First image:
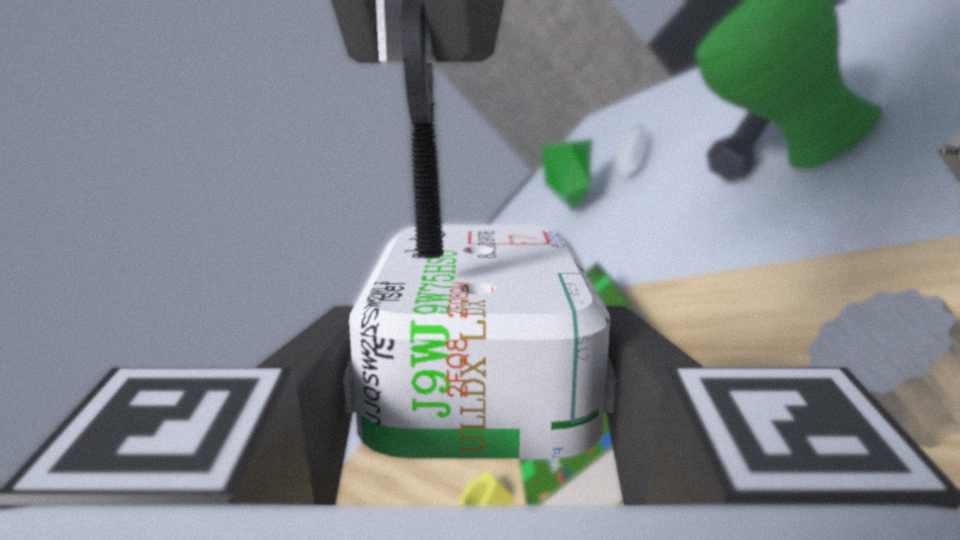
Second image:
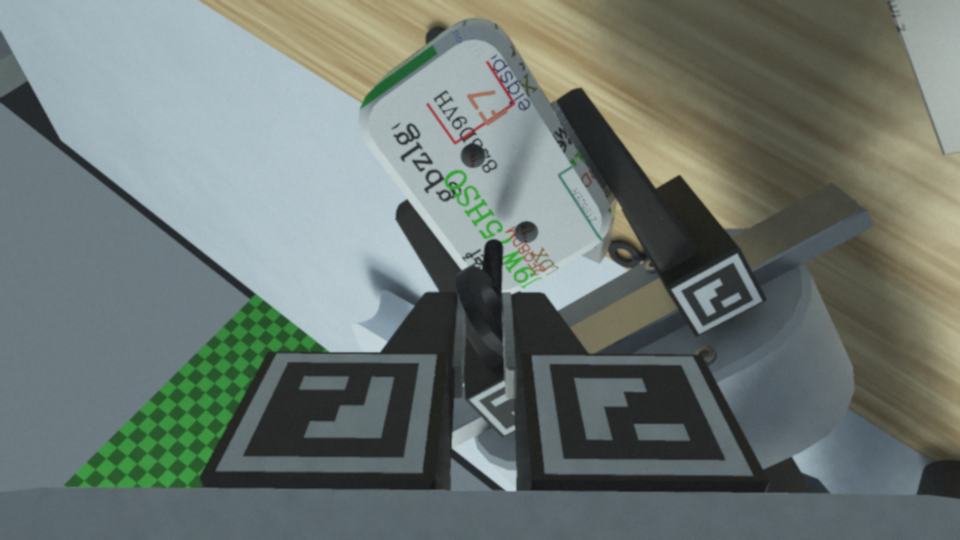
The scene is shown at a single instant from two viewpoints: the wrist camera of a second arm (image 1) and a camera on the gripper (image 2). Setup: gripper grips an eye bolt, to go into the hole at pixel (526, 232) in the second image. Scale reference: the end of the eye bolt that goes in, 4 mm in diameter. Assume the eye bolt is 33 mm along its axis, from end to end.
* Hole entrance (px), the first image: (477, 288)
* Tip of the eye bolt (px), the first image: (430, 255)
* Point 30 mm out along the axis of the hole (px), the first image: (477, 55)
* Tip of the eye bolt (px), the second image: (493, 247)
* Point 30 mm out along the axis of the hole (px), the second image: (536, 302)
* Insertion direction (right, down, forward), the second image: [0.01, -0.44, 0.90]
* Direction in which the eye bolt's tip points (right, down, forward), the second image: [0.05, -0.43, 0.90]
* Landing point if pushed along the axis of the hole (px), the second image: (493, 239)
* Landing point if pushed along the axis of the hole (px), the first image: (430, 282)
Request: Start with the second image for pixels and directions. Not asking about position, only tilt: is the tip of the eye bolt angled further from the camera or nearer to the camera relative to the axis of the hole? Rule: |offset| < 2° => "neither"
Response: neither
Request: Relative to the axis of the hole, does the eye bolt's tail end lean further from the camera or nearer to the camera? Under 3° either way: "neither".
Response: neither
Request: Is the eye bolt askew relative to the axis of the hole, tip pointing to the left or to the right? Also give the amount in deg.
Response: Right, 2.3°
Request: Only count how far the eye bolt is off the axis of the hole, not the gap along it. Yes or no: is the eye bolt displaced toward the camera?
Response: No
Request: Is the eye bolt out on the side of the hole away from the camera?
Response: Yes
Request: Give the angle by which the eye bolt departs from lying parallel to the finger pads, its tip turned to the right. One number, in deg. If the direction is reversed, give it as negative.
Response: +2.3
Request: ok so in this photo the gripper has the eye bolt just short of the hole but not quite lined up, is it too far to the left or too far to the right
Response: too far to the left
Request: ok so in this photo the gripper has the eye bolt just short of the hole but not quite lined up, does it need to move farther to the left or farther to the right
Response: farther to the right
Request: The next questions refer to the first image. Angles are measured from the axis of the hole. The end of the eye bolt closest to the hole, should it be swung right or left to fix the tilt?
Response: It should be swung left.
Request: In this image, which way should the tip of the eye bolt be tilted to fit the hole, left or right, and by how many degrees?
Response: Left, 1.8 degrees
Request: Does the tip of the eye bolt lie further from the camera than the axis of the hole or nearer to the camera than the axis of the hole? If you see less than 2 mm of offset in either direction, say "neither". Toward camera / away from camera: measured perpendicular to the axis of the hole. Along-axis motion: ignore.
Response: Further
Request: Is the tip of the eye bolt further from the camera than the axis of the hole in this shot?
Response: Yes
